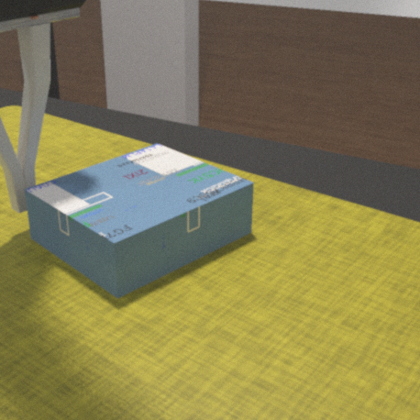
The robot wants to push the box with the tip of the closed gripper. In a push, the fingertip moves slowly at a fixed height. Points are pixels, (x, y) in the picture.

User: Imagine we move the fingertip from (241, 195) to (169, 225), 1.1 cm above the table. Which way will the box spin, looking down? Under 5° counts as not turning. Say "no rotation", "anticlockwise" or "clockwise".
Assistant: clockwise
